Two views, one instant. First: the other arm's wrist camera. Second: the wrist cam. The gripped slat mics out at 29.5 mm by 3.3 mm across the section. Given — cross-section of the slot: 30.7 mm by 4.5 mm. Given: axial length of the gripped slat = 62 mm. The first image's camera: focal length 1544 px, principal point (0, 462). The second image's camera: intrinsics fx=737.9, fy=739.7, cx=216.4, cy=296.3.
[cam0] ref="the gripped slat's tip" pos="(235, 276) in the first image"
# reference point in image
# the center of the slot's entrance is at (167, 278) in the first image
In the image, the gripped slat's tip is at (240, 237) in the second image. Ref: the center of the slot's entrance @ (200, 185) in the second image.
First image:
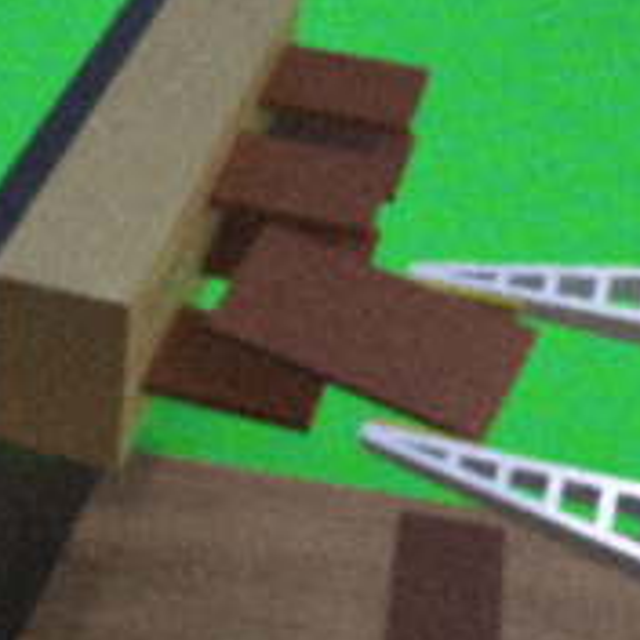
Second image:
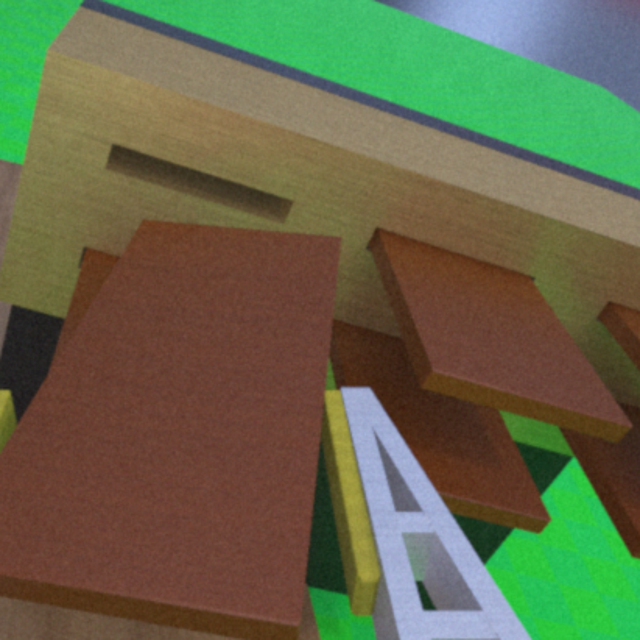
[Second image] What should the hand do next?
Tilt the gripped slat's rear end 11 degrees right, pivoting on its tip. Roll it 19 degrees clockwise, as seen from its rear end. Move the gripped slat 6 mm left and 3 mm to the near side. Then push it straight in.
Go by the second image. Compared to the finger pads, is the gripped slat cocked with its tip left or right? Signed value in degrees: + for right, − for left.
+11
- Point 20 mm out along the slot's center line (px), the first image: (257, 299)
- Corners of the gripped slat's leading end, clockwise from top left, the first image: (266, 222), (265, 231), (203, 331), (202, 323)
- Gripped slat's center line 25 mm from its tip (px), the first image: (341, 319)
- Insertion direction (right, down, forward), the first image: [-0.93, -0.25, 0.27]
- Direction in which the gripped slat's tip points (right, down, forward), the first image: [-0.85, -0.41, 0.34]
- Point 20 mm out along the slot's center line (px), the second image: (198, 244)
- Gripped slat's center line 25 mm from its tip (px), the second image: (206, 333)
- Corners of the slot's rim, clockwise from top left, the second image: (112, 143), (294, 200), (284, 224), (105, 168)
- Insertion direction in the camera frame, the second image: [0.00, -0.54, 0.84]
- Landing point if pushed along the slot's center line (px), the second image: (238, 198)
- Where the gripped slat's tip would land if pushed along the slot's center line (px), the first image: (175, 262)
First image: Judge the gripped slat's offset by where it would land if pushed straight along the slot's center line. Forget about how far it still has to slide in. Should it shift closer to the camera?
Yes
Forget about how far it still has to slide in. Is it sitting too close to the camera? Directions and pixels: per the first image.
No
